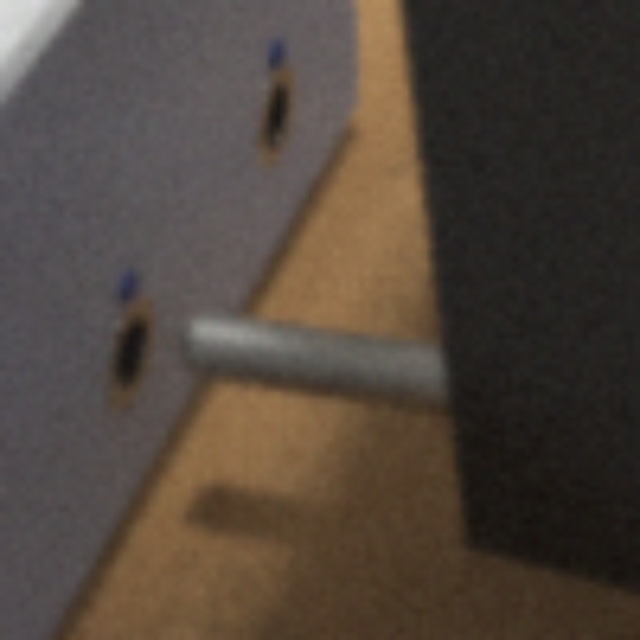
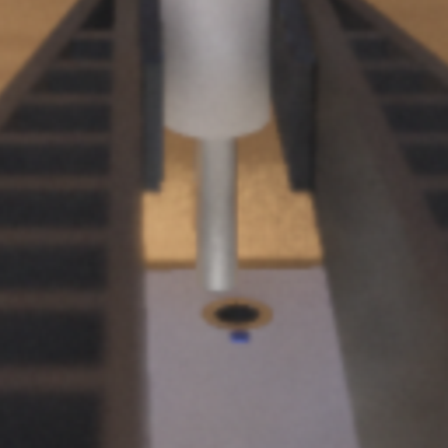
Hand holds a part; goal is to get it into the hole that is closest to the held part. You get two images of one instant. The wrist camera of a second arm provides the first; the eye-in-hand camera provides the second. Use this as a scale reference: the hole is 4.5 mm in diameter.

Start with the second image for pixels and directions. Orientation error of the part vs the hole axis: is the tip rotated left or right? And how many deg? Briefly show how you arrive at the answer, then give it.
Tip at (217, 286)
20 mm back along its center line: (215, 95)
If it were straight, that would be at (217, 91)
The difference has a component of 2.6 px left
At about 10.76 px/mm, that's 2.6 / 10.76 = 0.2 mm
Its tail end leans asin(0.2 / 20) = 1° that way, so its tip points right
Answer: Right, 1 degree
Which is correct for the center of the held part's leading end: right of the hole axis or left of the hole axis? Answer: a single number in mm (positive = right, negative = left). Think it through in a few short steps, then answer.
Tip at (217, 286), hole at (237, 314)
Gap along the axis ≈ 3.0 mm
Pushed straight in, it lands at (217, 314)
Its miss has a component of 19.5 px left
Scale that way ≈ 10.37 px/mm
Offset = 19.5 / 10.37 = 1.9 mm
Answer: -1.9
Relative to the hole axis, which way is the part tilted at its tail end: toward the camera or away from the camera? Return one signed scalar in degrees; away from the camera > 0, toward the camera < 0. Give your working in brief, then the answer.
Tip at (217, 286)
20 mm back along its center line: (215, 95)
If it were straight, that would be at (217, 91)
The difference has a component of 4.0 px toward the camera
At about 3.81 px/mm, that's 4.0 / 3.81 = 1.0 mm
Its tail end leans asin(1.0 / 20) = 3° that way, so its tip points away from the camera
Answer: -3
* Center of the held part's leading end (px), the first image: (190, 343)
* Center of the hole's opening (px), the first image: (131, 352)
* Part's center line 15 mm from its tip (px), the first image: (431, 379)
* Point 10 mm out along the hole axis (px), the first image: (290, 385)
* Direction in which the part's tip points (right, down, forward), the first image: [-0.97, -0.09, 0.24]
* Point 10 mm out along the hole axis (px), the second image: (237, 219)
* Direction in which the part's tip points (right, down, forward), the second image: [0.03, 0.94, 0.35]
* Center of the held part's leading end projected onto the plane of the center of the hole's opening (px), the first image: (143, 333)
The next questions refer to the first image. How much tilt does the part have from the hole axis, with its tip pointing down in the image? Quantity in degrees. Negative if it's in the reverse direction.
3
